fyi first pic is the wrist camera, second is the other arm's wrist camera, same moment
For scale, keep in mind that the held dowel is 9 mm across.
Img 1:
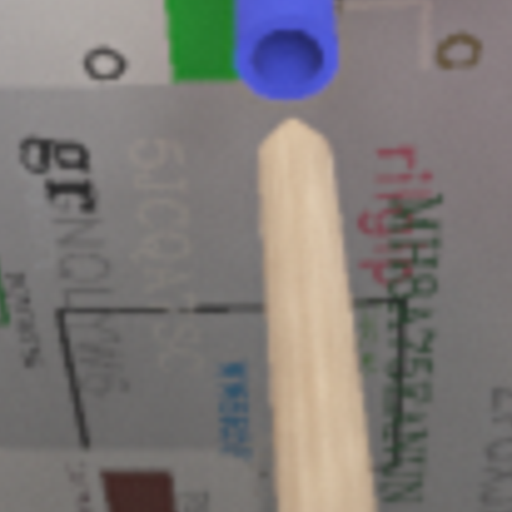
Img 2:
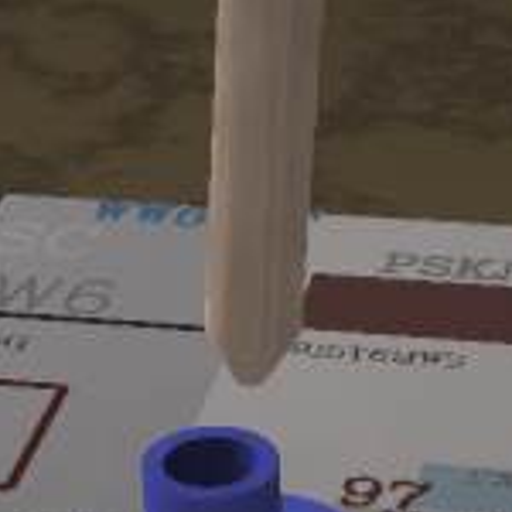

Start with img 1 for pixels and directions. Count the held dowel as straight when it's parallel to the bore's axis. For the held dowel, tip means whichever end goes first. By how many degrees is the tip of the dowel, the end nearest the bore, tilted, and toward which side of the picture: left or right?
1.6° to the left
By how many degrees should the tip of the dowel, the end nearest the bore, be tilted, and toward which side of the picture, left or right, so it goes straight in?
1.6° to the right
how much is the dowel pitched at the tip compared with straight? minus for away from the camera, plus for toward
+4.6°
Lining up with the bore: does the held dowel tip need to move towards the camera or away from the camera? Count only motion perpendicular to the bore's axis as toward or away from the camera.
towards
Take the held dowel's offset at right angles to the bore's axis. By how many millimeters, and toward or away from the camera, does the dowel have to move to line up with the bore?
4 mm toward the camera.
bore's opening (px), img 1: [287, 58]
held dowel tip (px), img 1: [291, 128]
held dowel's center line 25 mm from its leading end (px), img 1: [305, 275]
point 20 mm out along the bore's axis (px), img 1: [292, 153]
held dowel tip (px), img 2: [250, 379]
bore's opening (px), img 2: [210, 461]
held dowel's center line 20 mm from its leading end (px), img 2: [260, 180]
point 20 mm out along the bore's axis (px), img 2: [199, 273]
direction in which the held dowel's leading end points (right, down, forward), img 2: [-0.03, 0.79, 0.62]
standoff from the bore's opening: 9 mm
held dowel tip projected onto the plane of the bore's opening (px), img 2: [253, 464]
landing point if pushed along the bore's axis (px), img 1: [289, 85]
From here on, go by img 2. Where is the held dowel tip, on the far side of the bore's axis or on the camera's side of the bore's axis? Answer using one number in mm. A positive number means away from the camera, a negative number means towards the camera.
-1
